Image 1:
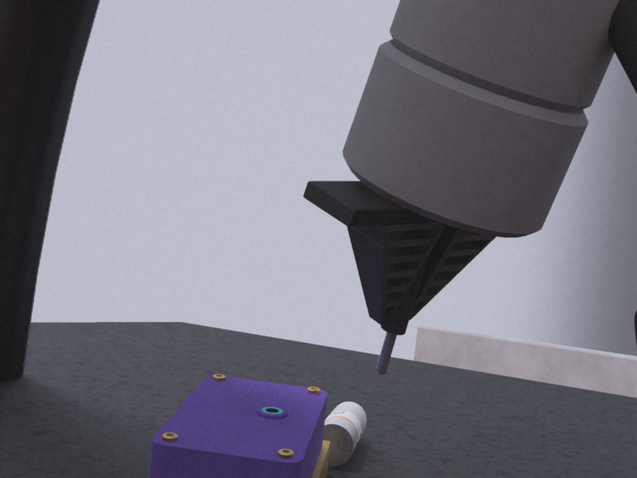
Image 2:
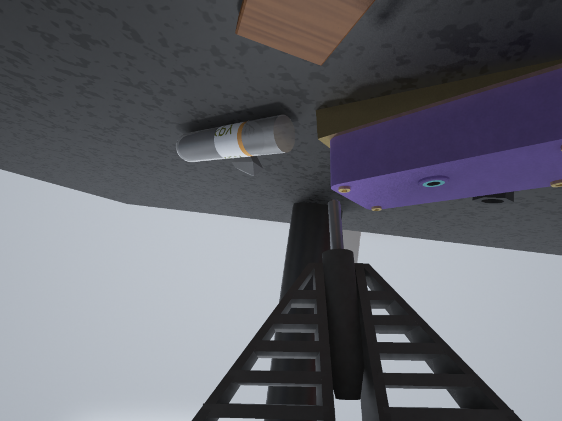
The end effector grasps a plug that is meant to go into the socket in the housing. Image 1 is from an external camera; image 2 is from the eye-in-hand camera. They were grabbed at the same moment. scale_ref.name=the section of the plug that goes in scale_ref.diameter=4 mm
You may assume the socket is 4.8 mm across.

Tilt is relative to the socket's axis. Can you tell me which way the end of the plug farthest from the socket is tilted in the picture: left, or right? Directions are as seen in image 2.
Right

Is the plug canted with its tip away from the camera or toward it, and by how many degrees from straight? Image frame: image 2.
Tip away from the camera, 11°

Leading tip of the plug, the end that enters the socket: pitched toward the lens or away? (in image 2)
Away

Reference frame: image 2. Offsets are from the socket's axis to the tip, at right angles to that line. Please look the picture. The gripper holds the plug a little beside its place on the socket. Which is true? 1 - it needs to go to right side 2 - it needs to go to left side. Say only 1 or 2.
1

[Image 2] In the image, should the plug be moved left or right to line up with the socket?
Right

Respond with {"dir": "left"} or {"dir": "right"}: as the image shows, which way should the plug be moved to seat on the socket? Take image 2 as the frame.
{"dir": "right"}

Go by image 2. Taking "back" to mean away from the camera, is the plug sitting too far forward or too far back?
too far forward

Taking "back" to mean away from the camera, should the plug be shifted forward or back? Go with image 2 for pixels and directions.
back
